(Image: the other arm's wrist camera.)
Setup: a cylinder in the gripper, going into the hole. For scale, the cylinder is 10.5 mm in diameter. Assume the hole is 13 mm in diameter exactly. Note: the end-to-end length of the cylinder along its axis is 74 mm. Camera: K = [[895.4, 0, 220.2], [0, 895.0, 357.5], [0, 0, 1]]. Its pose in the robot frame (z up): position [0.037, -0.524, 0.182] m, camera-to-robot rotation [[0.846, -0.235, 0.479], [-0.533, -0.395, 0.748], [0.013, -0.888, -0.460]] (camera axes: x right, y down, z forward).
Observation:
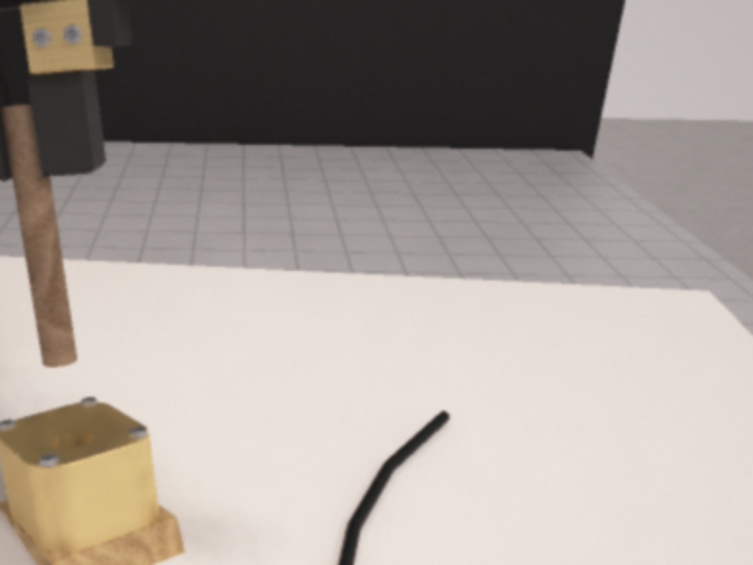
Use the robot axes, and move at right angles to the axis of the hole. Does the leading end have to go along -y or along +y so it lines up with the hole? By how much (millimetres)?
0 mm
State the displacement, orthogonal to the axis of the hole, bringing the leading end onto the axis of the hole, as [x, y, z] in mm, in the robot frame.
[0.0, 0.0, 0.0]
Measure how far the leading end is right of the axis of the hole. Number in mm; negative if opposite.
0
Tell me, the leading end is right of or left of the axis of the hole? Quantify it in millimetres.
0 mm
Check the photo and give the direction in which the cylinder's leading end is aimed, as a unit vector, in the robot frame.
[0.00, -0.20, -0.98]
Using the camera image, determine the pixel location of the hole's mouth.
(72, 439)
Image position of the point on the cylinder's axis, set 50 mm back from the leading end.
(33, 192)
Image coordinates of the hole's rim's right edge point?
(93, 436)
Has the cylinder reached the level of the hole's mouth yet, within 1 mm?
no
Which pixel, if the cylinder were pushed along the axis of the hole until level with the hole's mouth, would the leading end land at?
(72, 439)
